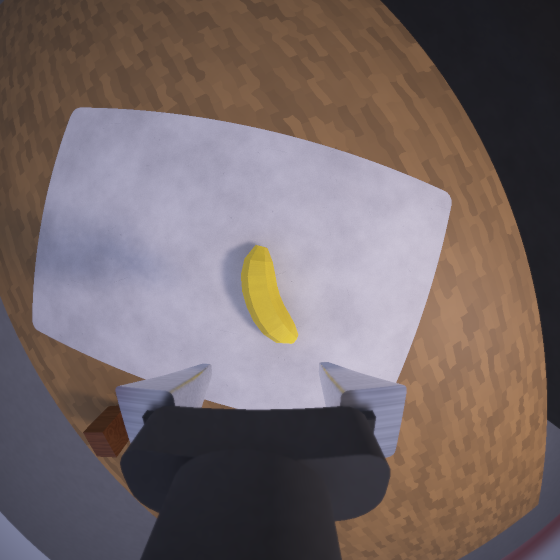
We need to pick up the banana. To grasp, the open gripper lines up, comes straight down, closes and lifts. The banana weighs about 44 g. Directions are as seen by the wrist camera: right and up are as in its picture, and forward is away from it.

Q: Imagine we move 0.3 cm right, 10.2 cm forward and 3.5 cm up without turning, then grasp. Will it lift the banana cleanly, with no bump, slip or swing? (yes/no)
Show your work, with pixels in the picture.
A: Open fingertips: (240, 297) and (307, 296)
Their height above the table: 1.0 cm
Way in: clear.
The fingers overlap it by 1.8 cm from their tips.
Width at the pads: 3.3 cm
Once gripped, the pads press on it about 10° from head-on.
Weight: about 44 g
Center of mass: (266, 300), 0.1 cm horizontally from the middle of where it's gripped
The pads can hold that.
Answer: yes

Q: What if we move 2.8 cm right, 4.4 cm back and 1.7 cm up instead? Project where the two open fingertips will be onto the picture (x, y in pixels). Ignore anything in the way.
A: (253, 363) and (398, 356)

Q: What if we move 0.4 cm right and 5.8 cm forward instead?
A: (233, 346) and (313, 345)
